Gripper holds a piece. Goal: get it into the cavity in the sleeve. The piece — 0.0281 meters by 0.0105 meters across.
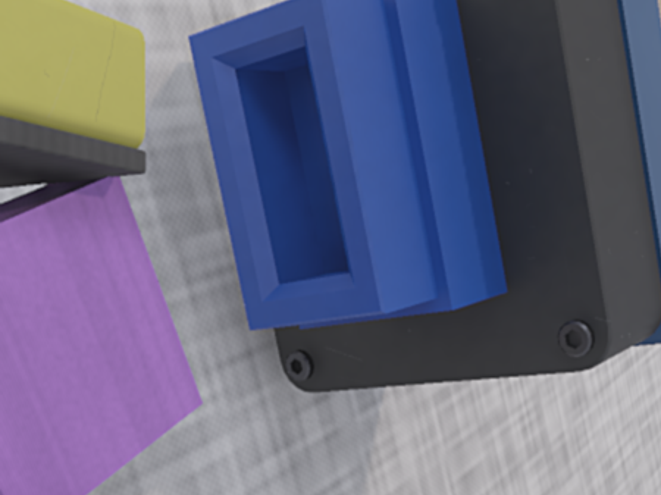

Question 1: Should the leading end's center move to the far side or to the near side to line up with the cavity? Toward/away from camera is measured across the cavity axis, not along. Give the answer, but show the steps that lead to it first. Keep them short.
Leading end at [129, 295], cavity at [281, 170]
Gap along the axis ≈ 27.9 mm
Pushed straight in, it lands at [289, 263]
Its miss has a component of 7.1 px to the far side
Scale that way ≈ 5.55 px/mm
Offset = 7.1 / 5.55 = 1.3 mm
=> near side
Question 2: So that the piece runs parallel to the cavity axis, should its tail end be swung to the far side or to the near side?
far side
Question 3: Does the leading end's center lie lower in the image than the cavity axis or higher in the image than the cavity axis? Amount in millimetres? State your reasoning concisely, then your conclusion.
Leading end at [129, 295], cavity at [281, 170]
Gap along the axis ≈ 27.9 mm
Pushed straight in, it lands at [289, 263]
Its miss has a component of 93.1 px toward the bottom of the picture
Scale that way ≈ 7.36 px/mm
Offset = 93.1 / 7.36 = 12.6 mm
=> lower, 12.6 mm
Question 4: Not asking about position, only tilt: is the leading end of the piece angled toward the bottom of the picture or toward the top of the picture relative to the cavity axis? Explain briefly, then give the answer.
Leading end at [129, 295]
10 mm back along its center line: [66, 332]
If it were straight, that would be at [55, 310]
The difference has a component of 23.4 px toward the bottom of the picture
At about 9.42 px/mm, that's 23.4 / 9.42 = 2.5 mm
Its tail end leans asin(2.5 / 10) = 14° that way, so its leading end points toward the top of the picture
=> up
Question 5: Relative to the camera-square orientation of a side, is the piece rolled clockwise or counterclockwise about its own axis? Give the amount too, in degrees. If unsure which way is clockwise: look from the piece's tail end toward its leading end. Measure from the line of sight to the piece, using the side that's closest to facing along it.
clockwise, 18 deg
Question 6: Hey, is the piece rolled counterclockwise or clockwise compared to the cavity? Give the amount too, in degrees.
clockwise, 5 deg
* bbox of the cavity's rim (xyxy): [224, 44, 340, 286]
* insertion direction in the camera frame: [0.51, -0.20, 0.84]
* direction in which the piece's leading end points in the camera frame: [0.40, -0.43, 0.81]
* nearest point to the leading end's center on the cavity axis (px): [116, 183]
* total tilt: 15 deg
